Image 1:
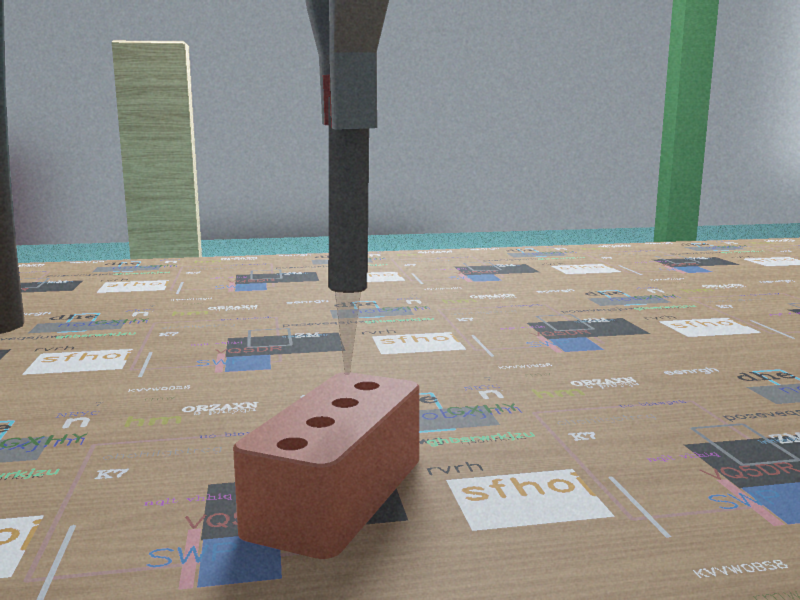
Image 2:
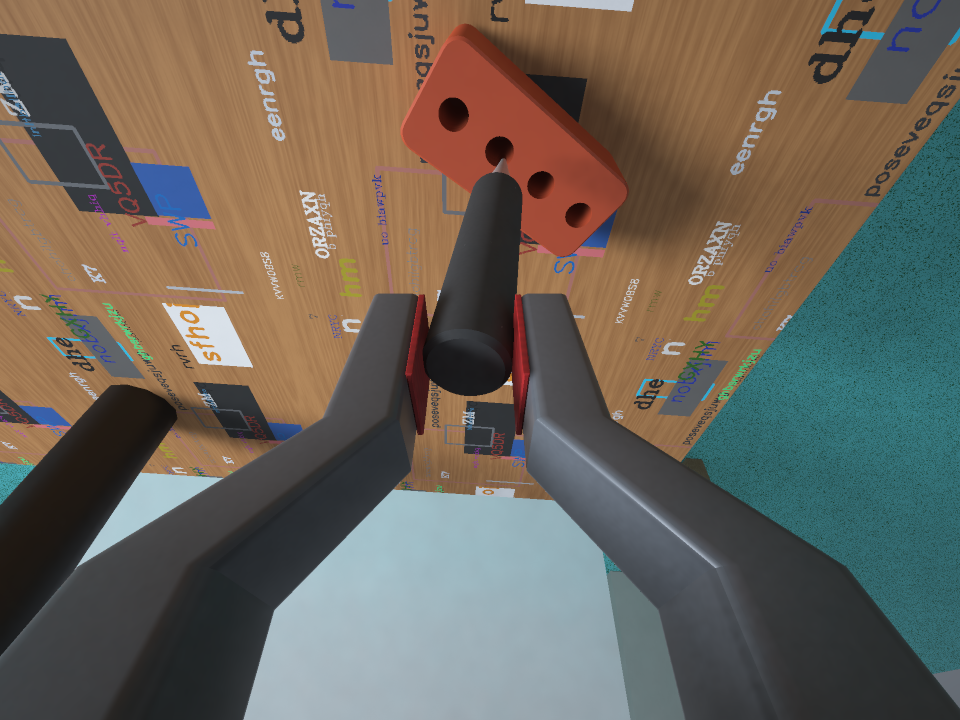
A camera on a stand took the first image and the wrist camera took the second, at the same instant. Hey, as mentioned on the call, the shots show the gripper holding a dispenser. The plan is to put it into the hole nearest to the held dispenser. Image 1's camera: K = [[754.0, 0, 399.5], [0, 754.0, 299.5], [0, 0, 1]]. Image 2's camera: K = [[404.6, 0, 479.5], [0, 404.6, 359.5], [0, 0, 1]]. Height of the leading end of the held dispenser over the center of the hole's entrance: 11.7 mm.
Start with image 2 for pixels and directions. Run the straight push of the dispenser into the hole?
Not yet. Swing the dispenser's tail end 3.3 degrees right, pivoting on its tip. Shift the dispenser 1.4 mm left and 0.8 mm farther from the camera. Then slide it straight in.
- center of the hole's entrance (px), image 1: (345, 402)
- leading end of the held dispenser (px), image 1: (347, 374)
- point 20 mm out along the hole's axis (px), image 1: (344, 351)
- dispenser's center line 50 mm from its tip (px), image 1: (348, 238)
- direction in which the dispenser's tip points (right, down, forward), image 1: [-0.02, 0.98, 0.18]
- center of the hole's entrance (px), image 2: (499, 152)
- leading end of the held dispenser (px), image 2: (503, 161)
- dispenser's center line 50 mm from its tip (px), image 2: (491, 227)
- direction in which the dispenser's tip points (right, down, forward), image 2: [0.10, -0.68, 0.73]
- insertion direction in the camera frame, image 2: [0.04, -0.70, 0.71]
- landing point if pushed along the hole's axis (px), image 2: (503, 149)
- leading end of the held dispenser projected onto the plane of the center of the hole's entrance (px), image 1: (347, 403)
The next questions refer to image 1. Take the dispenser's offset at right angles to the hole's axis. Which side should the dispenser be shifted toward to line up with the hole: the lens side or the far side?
the far side
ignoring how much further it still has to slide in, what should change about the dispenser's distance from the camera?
make it farther
